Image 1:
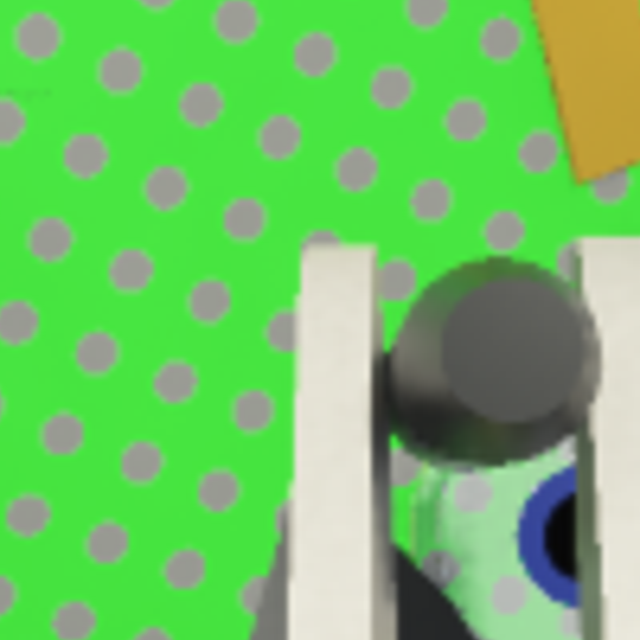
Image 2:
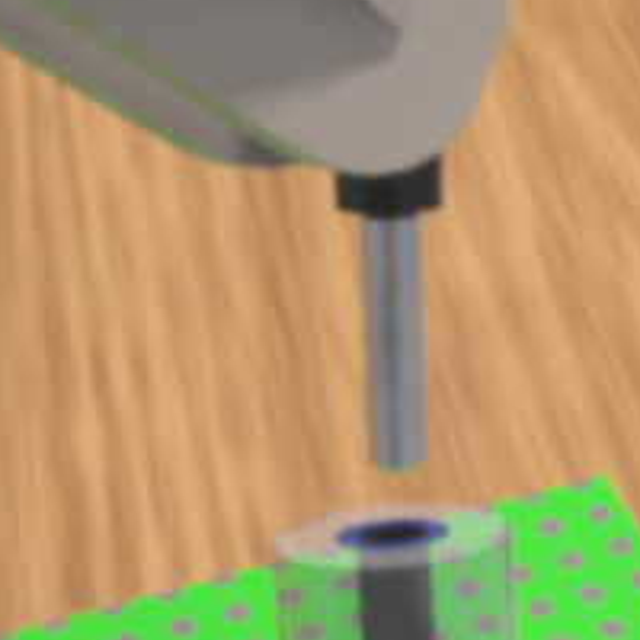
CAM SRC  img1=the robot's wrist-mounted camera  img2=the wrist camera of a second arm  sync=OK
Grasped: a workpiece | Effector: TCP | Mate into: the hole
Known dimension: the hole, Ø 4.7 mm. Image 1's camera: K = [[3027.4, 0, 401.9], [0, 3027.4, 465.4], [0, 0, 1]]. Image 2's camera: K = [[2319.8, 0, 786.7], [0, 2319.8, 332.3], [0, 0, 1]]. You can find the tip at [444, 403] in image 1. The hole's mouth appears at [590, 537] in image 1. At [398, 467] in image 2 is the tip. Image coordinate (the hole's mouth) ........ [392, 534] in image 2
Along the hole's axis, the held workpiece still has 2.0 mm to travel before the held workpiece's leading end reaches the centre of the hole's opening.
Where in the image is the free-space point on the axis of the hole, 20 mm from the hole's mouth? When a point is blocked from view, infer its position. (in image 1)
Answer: [616, 543]
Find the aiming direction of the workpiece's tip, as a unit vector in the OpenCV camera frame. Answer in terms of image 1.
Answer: [-0.03, 0.01, 1.00]
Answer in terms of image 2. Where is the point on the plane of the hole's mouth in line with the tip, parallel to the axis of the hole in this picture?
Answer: [399, 495]
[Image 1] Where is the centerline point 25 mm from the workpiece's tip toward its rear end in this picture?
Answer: [470, 383]
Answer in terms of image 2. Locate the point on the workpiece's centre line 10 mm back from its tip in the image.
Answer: [393, 324]
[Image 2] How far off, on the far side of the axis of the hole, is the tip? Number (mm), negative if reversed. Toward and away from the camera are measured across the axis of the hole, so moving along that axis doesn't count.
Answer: 9.9
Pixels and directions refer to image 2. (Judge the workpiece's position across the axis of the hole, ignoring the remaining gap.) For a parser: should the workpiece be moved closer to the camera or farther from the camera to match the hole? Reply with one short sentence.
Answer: It should be moved closer to the camera.
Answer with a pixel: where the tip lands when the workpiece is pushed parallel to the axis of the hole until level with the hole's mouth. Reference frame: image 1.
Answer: [443, 404]
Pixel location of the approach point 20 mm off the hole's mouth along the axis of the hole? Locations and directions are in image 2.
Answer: [374, 226]
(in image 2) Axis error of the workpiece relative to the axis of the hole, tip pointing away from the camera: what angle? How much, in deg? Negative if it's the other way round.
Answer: 1
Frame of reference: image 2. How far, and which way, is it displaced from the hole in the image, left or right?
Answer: 0.6 mm right
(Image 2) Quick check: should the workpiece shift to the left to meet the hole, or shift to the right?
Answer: It should shift to the left.
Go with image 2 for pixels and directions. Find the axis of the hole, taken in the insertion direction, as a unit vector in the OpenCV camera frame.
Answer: [0.03, 0.98, 0.19]
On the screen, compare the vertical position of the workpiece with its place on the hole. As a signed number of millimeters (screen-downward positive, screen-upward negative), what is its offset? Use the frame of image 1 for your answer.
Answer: -6.6 mm
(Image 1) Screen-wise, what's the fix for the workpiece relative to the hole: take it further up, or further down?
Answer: Take it further down on the screen.
